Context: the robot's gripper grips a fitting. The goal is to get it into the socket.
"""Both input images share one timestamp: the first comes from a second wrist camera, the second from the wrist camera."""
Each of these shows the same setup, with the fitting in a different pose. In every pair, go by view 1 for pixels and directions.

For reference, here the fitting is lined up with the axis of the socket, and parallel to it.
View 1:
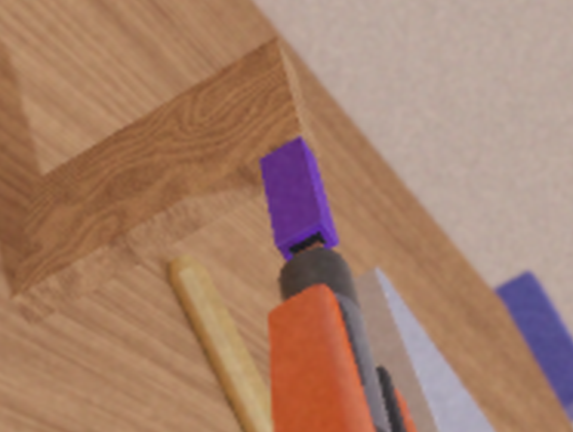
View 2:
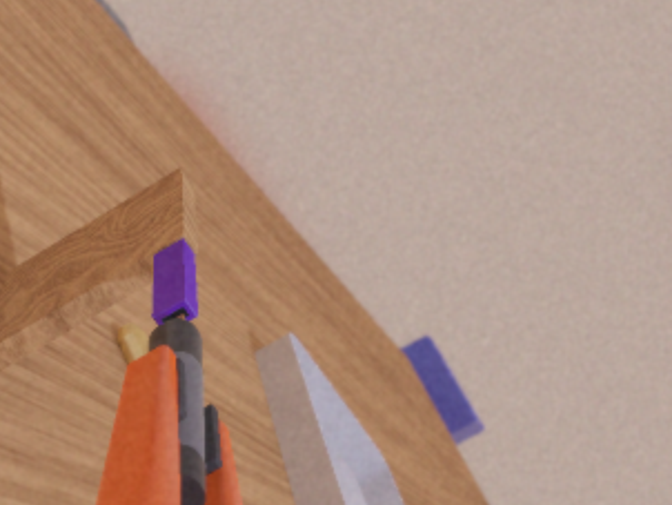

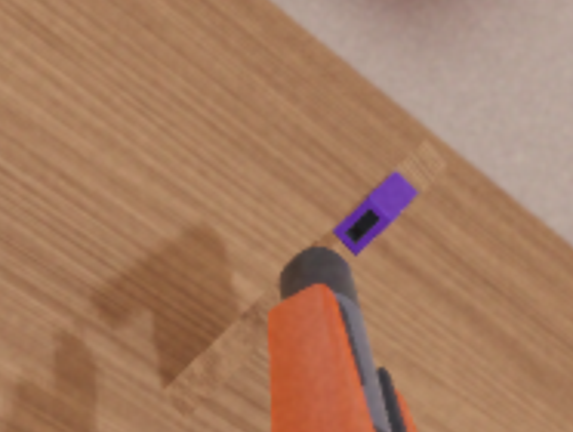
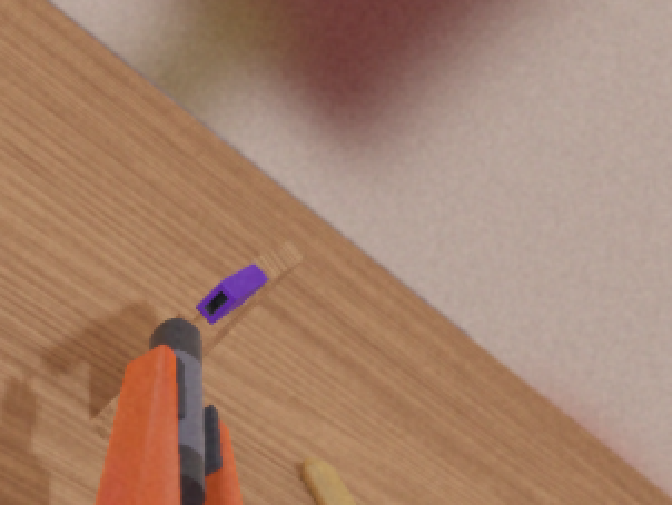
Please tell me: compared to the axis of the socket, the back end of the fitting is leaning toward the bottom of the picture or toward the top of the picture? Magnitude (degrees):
17.7° down

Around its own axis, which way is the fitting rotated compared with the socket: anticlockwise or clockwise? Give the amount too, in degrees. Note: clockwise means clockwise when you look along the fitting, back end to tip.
1.0° anticlockwise
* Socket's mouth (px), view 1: (362, 226)
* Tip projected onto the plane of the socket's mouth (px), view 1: (317, 244)

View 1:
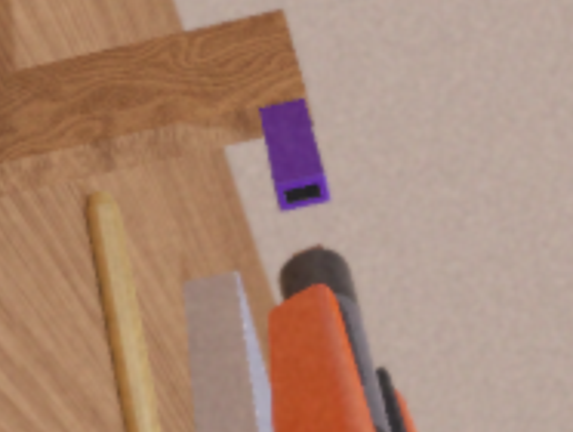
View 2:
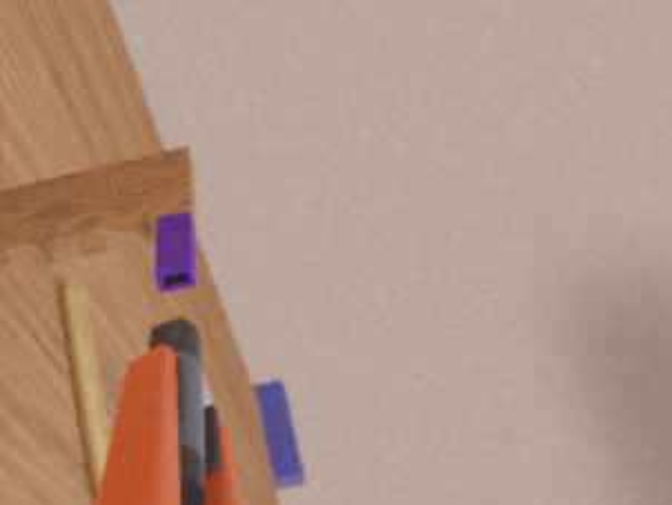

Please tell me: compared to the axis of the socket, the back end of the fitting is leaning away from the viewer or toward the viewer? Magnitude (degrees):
0.0°

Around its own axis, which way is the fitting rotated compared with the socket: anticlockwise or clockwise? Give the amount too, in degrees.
8.6° anticlockwise
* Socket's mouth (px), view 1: (302, 193)
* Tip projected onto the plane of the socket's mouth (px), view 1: (301, 216)

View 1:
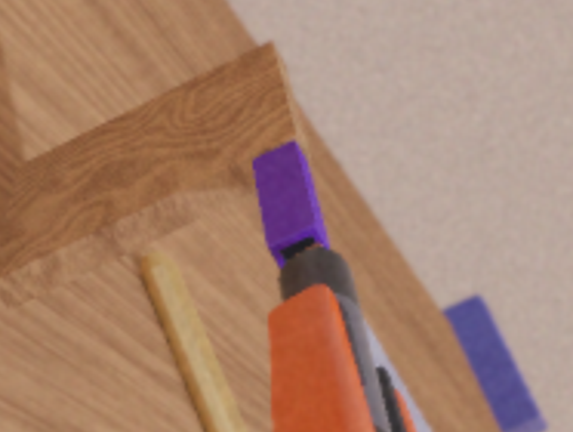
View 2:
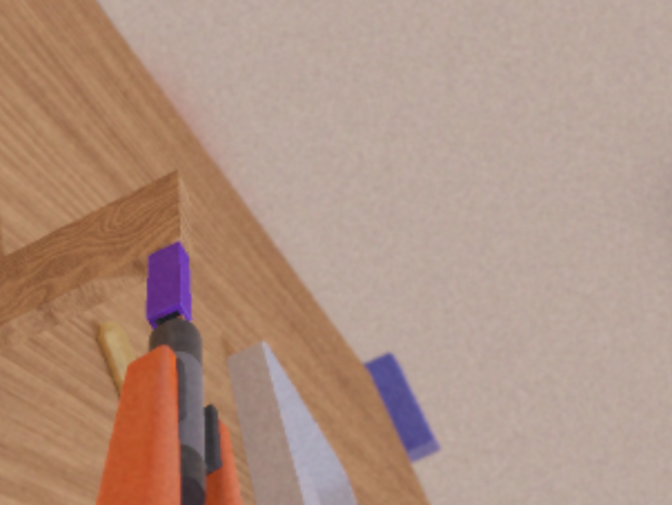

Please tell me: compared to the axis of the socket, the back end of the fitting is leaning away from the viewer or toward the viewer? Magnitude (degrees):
0.0°

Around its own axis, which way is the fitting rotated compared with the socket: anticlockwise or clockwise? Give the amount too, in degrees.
4.6° anticlockwise
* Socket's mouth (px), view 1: (298, 249)
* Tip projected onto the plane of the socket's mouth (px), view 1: (307, 247)

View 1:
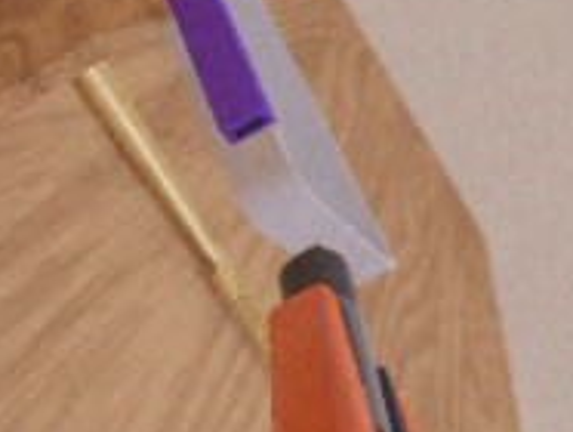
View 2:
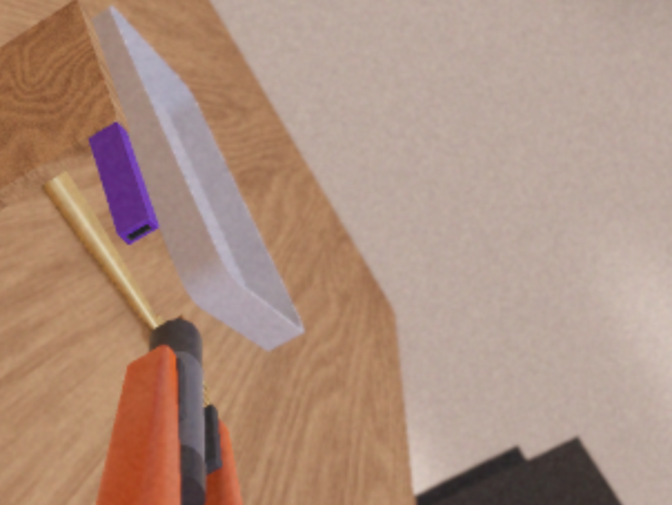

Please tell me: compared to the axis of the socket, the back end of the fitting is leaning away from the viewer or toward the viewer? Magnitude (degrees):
31.5° toward
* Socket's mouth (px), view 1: (249, 128)
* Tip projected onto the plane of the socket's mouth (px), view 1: (259, 135)
